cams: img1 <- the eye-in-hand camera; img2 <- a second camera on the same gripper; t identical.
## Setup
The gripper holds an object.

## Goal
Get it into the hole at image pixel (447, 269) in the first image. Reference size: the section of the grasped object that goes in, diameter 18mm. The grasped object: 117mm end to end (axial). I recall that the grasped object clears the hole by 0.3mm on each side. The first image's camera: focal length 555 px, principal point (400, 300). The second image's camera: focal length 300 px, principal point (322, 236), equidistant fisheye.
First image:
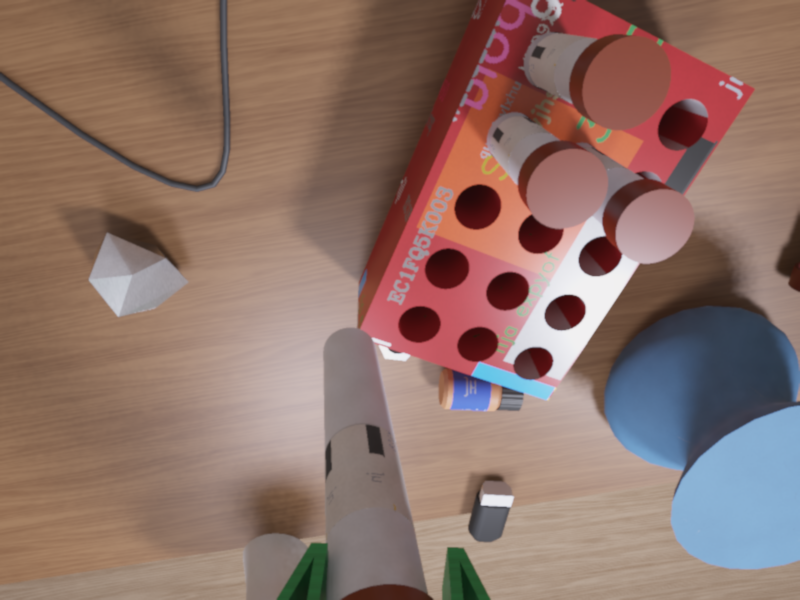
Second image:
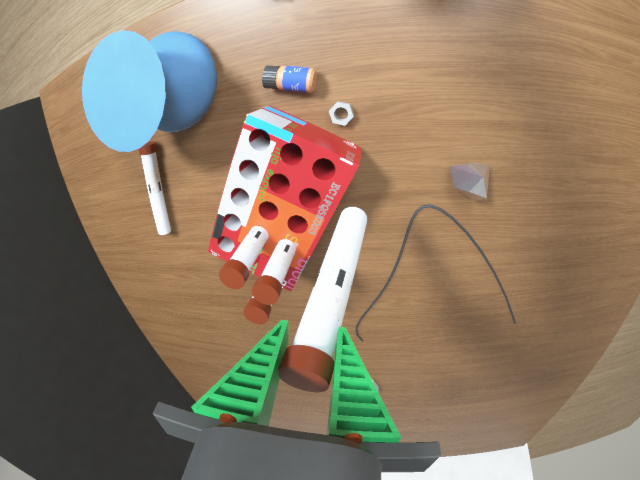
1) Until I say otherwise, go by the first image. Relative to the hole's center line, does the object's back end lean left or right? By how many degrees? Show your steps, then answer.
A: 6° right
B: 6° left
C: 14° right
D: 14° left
Tip at (349, 350)
50 mm back along its center line: (359, 435)
If it were straight, that would be at (343, 453)
The difference has a component of 18.6 px right
At about 3.81 px/mm, that's 18.6 / 3.81 = 4.9 mm
Its back end leans asin(4.9 / 50) = 6° that way, so its tip points left
=> A

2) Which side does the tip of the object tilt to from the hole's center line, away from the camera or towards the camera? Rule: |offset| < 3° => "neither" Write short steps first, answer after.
Tip at (349, 350)
50 mm back along its center line: (359, 435)
If it were straight, that would be at (343, 453)
The difference has a component of 14.9 px towards the camera
At about 2.92 px/mm, that's 14.9 / 2.92 = 5.1 mm
Its back end leans asin(5.1 / 50) = 6° that way, so its tip points away from the camera
=> Away

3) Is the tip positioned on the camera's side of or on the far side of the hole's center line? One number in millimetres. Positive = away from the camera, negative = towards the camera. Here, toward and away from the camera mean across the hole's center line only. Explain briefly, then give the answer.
The first image: tip at (349, 350), hole at (447, 269)
The second image: tip at (354, 217), hole at (309, 198)
Let g be the gap along the axis, d the offset away from the first image's camera, and s the offset to the right in the first image
s ≈ -39.5 mm
In the first image it looks 17.2 mm out along the axis: 0.44 g + 0.88 d + 0.18 s = 17.2
In the second image it looks -1.3 mm out along the axis: 0.45 g - 0.78 d + 0.43 s = -1.3
Solving: g = 44.3 mm, d = 5.5 mm
=> 5.5
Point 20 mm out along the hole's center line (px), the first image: (453, 291)
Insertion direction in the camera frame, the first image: [-0.05, -0.47, 0.88]
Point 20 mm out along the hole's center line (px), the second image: (304, 208)
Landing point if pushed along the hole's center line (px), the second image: (357, 192)
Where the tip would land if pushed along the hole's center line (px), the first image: (353, 291)

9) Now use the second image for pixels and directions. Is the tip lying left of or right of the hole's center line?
Right

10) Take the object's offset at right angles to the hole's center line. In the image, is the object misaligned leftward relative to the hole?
No

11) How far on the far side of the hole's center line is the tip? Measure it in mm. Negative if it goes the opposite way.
-18.6

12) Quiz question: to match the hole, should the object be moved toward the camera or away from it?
Away from it

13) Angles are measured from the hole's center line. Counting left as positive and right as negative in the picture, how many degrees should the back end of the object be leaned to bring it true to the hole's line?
-3°

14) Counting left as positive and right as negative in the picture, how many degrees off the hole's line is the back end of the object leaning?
3°
